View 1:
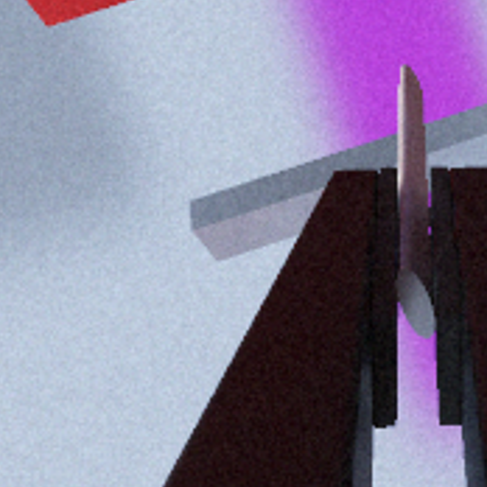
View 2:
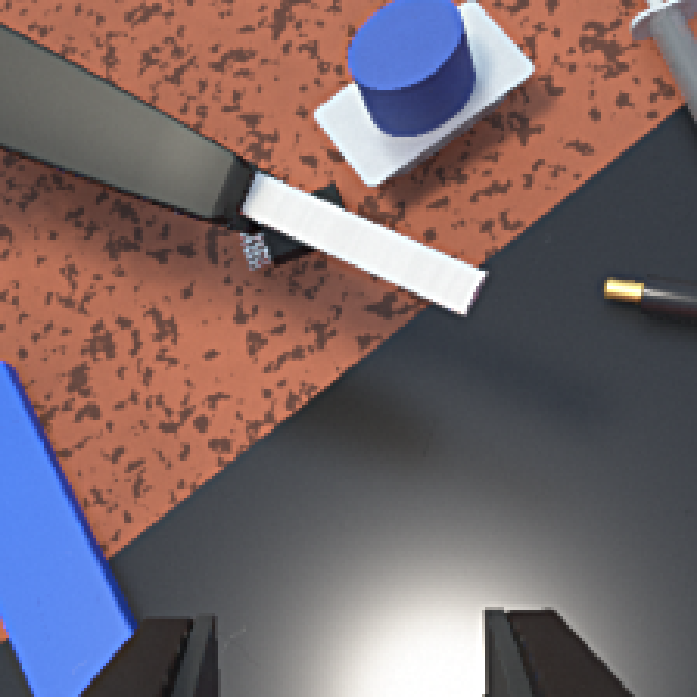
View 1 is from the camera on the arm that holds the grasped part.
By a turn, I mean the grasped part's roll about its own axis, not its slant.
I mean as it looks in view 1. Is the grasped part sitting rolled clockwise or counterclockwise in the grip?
Counterclockwise

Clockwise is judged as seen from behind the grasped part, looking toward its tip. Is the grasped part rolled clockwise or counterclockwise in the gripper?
Counterclockwise

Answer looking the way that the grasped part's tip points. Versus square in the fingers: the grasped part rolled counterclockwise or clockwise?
Counterclockwise
